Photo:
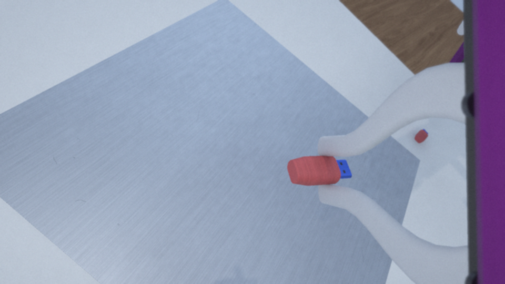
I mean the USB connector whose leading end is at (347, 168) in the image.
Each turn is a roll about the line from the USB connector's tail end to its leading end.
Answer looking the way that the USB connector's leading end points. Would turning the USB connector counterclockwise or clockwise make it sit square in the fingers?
clockwise
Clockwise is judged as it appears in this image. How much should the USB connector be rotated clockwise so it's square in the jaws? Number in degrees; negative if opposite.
+31
